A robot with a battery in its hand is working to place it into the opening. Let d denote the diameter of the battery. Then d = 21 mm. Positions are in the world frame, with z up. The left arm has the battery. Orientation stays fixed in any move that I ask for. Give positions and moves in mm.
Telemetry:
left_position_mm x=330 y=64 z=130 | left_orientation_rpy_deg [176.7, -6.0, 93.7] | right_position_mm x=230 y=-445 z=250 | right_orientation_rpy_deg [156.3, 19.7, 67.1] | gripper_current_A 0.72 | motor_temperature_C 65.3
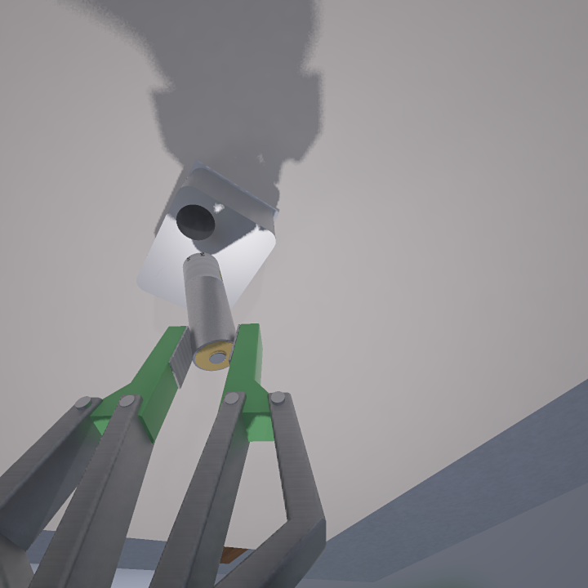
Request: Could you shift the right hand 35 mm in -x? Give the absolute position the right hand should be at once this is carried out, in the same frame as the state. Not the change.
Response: x=195 y=-445 z=250
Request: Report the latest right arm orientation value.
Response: [156.3, 19.7, 67.1]
